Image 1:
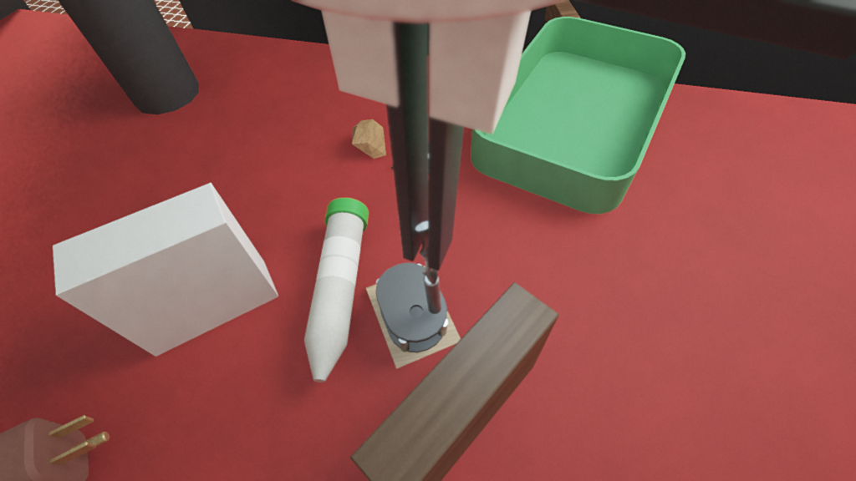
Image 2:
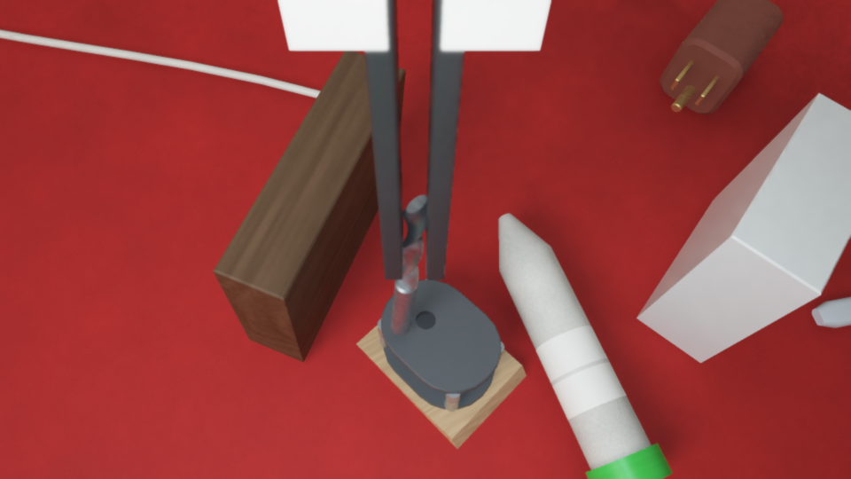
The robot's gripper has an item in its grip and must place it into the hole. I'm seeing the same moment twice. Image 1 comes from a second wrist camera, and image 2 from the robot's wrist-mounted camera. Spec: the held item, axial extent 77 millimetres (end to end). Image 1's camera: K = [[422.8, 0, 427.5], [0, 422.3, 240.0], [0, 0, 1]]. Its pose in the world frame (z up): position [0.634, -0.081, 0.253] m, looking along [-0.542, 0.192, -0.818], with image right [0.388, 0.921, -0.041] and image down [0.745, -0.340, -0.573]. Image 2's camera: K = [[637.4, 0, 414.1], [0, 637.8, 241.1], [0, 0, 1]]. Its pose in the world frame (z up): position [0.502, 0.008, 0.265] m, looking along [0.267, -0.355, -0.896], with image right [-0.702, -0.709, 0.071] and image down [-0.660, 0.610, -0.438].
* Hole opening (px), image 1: (416, 311)
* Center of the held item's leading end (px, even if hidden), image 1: (434, 308)
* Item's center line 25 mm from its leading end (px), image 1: (432, 287)
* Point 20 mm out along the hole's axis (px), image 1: (415, 296)
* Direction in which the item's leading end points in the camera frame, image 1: [0.06, 0.52, 0.85]
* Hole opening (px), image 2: (425, 320)
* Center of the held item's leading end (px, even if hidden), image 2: (400, 326)
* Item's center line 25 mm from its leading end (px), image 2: (404, 295)
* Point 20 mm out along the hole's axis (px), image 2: (426, 295)
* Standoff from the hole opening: 3.2 mm
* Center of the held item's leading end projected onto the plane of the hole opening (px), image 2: (400, 330)
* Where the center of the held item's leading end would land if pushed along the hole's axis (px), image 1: (434, 310)
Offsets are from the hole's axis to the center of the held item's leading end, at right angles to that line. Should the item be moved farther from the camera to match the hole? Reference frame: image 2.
Yes
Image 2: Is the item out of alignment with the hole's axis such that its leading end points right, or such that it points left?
Left
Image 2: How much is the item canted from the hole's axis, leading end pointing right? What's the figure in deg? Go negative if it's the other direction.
-4
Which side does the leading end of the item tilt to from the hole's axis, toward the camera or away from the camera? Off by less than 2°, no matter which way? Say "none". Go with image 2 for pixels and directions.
none
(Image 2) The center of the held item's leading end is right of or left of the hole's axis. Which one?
Left
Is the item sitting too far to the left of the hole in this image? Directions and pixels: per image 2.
Yes
